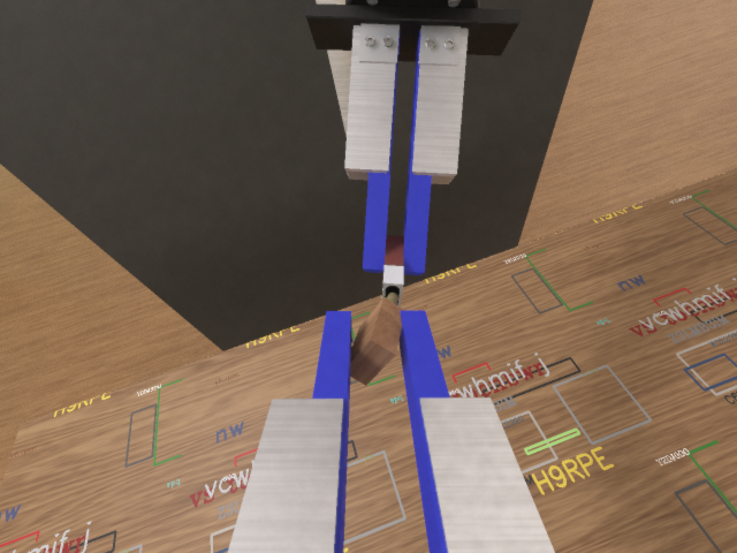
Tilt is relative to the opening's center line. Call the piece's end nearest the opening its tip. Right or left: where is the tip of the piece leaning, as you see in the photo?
right
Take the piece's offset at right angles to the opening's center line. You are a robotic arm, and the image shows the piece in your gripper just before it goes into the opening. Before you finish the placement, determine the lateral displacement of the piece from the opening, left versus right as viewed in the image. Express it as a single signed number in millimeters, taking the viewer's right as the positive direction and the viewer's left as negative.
-2.6 mm
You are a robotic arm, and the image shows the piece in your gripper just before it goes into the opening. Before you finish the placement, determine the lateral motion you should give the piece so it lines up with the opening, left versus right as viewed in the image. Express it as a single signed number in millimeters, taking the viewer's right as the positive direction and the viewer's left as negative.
+2.6 mm
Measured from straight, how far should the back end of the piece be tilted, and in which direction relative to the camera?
16.7°, away from the camera
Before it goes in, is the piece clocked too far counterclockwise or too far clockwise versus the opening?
clockwise
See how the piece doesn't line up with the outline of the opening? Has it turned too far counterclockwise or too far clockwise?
clockwise
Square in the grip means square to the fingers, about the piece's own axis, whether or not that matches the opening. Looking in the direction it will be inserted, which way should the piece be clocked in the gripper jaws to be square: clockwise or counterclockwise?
Counterclockwise
